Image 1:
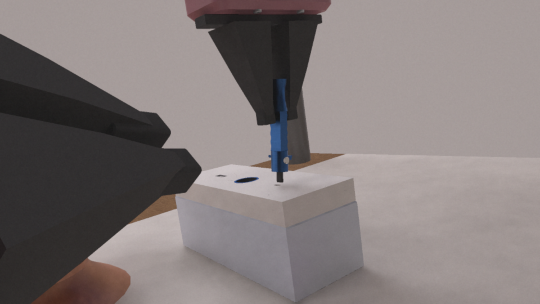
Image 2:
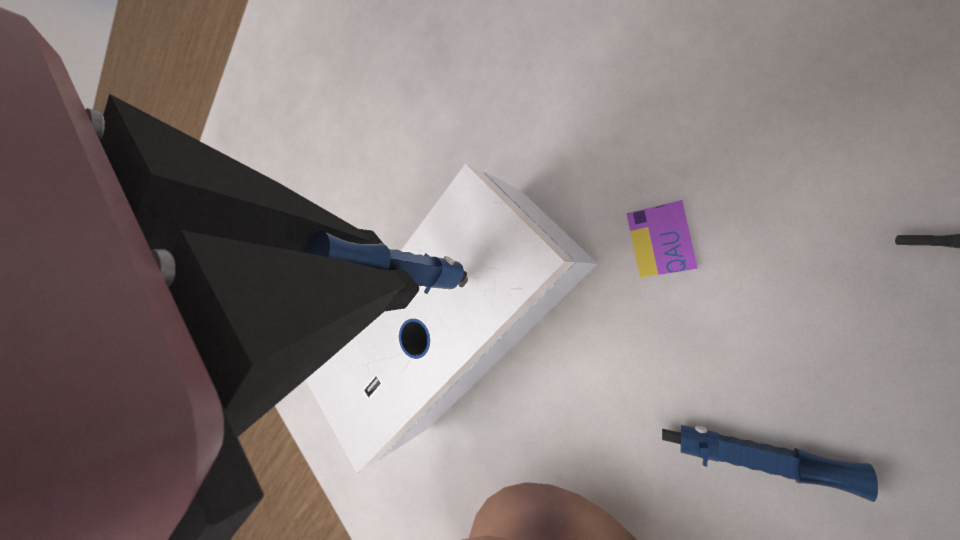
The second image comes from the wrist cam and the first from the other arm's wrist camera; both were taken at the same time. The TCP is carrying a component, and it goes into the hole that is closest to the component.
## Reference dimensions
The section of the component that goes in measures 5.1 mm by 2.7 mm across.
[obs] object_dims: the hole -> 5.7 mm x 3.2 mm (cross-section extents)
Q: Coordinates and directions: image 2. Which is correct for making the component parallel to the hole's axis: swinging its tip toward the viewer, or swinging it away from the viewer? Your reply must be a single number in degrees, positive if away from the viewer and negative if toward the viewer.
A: 3

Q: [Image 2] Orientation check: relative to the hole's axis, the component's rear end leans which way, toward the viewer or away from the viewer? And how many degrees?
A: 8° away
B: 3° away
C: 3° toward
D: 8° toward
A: B

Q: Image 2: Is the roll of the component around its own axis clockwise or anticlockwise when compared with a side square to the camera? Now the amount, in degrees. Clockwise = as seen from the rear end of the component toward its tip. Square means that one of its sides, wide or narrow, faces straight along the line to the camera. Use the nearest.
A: clockwise, 28°

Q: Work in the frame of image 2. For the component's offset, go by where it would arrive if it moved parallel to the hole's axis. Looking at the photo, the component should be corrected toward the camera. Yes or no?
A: No
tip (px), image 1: (280, 182)
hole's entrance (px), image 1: (277, 185)
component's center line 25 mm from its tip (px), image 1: (279, 144)
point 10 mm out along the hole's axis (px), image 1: (275, 170)
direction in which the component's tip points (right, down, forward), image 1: [0.02, 0.99, 0.10]
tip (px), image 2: (463, 276)
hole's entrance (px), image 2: (463, 281)
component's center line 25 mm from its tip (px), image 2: (423, 270)
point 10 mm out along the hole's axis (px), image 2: (450, 282)
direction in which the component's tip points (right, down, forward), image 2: [0.54, 0.11, 0.84]
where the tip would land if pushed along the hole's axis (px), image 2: (465, 276)
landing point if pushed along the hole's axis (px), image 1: (280, 185)

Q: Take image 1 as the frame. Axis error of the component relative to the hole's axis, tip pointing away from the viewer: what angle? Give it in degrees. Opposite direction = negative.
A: -2

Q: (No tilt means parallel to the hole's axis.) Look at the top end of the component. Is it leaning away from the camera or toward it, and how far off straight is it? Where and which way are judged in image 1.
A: Away from the camera, 2 degrees
